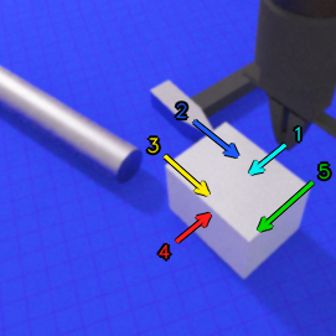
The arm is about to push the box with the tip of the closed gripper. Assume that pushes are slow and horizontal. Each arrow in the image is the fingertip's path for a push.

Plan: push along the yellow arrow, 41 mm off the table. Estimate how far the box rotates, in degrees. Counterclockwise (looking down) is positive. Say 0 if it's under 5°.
17
